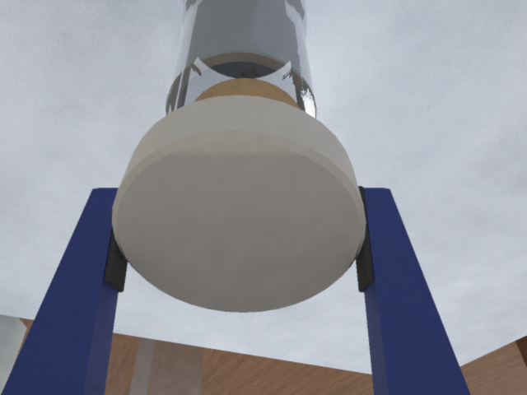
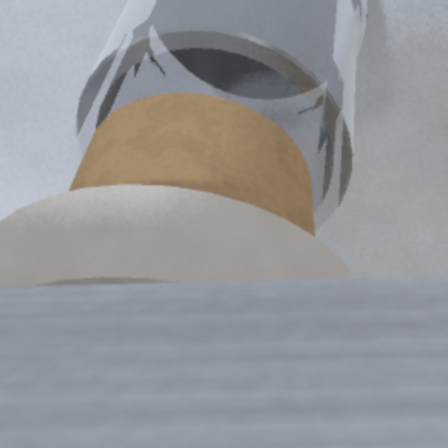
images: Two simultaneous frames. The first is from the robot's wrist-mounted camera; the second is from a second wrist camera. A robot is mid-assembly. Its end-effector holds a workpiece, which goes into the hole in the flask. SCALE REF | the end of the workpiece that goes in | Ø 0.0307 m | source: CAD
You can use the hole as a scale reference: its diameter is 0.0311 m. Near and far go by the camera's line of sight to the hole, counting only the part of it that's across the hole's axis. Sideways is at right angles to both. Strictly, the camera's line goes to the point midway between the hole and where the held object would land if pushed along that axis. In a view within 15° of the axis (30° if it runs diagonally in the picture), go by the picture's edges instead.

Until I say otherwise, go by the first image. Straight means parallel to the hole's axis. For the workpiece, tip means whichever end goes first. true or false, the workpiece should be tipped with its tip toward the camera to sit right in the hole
true

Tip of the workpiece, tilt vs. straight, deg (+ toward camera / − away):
-7.7°
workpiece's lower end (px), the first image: (245, 134)
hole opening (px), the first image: (241, 119)
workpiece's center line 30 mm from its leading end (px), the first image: (240, 224)
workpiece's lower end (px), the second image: (201, 182)
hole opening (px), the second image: (216, 157)
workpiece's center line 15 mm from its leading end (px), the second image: (186, 272)
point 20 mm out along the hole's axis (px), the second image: (191, 257)
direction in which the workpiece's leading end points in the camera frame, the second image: [-0.03, -0.80, 0.60]
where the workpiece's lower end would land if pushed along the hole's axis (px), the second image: (208, 157)
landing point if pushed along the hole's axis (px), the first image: (246, 120)
